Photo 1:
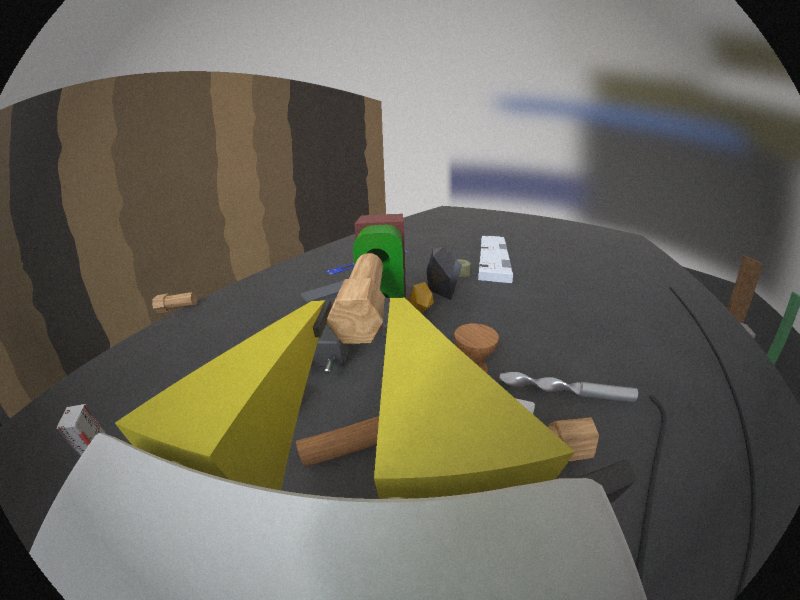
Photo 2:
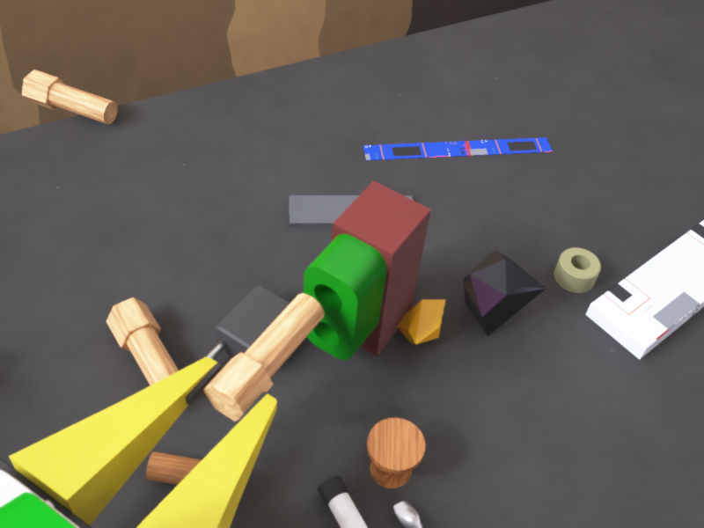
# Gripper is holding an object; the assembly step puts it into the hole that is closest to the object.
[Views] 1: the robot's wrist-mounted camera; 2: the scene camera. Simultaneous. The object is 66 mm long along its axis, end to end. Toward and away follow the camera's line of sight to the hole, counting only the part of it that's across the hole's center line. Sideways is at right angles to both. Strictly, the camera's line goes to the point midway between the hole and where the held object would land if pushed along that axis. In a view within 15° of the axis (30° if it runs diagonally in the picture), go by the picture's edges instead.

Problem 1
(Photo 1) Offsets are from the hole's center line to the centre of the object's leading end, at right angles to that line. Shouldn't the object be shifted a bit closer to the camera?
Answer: Yes

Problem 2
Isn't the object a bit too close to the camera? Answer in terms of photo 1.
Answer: No

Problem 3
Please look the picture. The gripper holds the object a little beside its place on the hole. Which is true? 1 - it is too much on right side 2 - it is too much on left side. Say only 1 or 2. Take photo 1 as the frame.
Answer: 2

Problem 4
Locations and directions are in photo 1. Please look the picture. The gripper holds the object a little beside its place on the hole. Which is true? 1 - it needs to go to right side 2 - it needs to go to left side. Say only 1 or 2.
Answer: 1

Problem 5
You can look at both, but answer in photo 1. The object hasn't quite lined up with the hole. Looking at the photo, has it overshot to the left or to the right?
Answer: It has overshot to the left.
